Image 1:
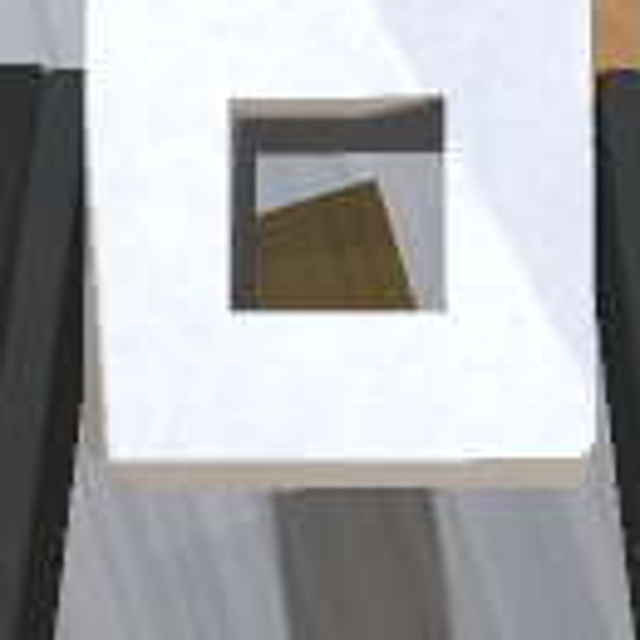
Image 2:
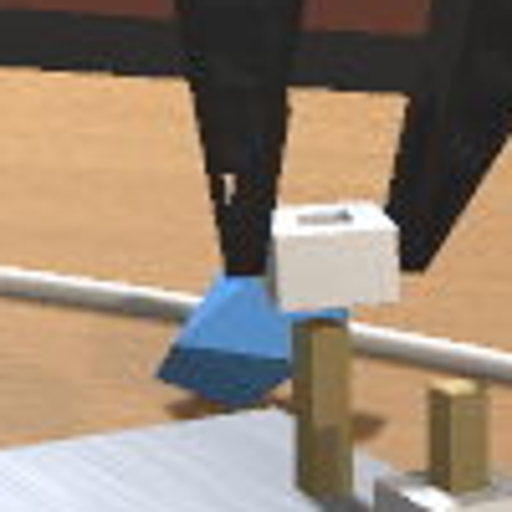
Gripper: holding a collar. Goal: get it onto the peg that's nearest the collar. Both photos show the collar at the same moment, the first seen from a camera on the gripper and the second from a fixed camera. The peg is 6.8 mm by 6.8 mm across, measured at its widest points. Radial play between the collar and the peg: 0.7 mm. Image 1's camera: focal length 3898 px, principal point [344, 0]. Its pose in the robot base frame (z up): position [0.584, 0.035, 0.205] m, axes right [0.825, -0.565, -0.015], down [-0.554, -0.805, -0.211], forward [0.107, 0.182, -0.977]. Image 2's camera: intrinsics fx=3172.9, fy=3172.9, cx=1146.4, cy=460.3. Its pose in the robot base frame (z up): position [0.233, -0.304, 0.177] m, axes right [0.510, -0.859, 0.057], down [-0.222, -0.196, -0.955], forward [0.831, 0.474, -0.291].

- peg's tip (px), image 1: [323, 277]
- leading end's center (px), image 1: [355, 252]
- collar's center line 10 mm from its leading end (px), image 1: [341, 214]
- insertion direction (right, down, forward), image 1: [0.01, 0.21, 0.98]
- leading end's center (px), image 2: [328, 294]
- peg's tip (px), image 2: [320, 322]
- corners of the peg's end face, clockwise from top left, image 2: [291, 320], [329, 315], [350, 325], [311, 330]
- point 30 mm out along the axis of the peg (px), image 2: [317, 139]
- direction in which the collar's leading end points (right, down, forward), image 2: [-0.02, 0.95, 0.31]
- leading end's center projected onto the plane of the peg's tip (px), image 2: [329, 321]
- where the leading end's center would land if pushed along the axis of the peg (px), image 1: [357, 268]

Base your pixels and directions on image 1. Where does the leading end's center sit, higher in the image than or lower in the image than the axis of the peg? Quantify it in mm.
0.3 mm higher

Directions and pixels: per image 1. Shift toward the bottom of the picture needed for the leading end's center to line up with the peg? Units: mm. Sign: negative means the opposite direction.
0.3

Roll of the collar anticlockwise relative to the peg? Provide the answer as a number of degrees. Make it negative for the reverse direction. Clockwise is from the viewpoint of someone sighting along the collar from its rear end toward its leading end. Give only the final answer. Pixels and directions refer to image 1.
-17

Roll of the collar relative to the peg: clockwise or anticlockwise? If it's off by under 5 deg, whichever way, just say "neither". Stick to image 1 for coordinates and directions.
clockwise

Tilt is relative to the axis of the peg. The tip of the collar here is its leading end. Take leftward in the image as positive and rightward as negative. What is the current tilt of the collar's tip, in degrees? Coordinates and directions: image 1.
-2°

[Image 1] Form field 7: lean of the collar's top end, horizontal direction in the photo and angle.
Left, 2°

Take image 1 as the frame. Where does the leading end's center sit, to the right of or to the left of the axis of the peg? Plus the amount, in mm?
1.4 mm right

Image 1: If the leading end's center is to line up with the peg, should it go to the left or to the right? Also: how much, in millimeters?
1.4 mm left
